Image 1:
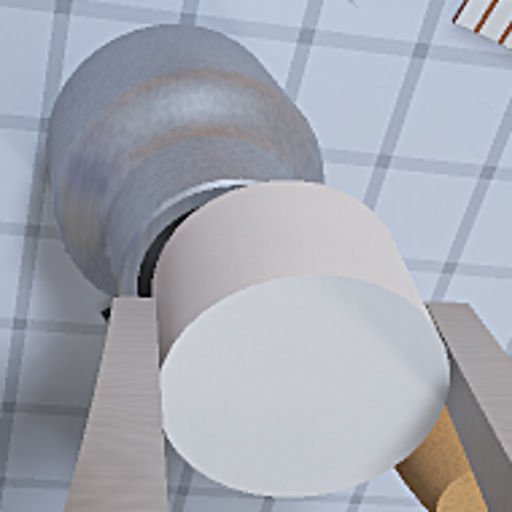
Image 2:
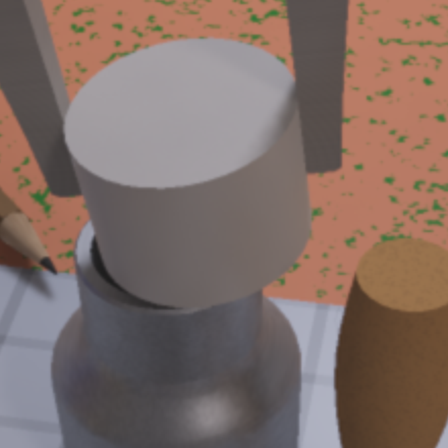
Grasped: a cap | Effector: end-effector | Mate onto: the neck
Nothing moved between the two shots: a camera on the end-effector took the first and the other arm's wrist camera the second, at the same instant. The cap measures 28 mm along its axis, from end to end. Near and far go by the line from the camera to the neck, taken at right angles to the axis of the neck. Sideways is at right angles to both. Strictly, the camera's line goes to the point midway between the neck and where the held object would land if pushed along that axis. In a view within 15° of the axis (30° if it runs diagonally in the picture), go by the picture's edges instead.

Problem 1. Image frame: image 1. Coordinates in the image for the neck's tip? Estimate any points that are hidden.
(225, 279)

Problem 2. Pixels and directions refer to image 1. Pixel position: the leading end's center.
(274, 289)

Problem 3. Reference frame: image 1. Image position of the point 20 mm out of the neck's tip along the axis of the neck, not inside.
(254, 345)

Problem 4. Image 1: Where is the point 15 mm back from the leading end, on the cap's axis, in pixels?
(287, 341)

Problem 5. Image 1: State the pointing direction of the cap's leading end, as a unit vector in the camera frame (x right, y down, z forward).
[0.04, -0.55, 0.84]

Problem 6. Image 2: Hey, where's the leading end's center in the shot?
(205, 231)

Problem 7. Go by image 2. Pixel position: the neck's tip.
(168, 246)

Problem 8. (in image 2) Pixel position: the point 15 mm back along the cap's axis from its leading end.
(192, 168)

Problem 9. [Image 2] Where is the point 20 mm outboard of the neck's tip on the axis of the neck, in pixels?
(161, 160)

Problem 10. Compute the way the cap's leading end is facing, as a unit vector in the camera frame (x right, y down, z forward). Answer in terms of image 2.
[0.13, 0.57, 0.81]

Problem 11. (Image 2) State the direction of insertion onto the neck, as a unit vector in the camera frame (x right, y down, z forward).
[0.01, 0.60, 0.80]

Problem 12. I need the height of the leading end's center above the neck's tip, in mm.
4

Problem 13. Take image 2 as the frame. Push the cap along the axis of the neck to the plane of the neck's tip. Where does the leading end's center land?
(206, 246)

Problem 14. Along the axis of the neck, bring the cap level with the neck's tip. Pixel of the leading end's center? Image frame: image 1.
(268, 277)

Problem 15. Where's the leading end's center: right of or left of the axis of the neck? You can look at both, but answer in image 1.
Right
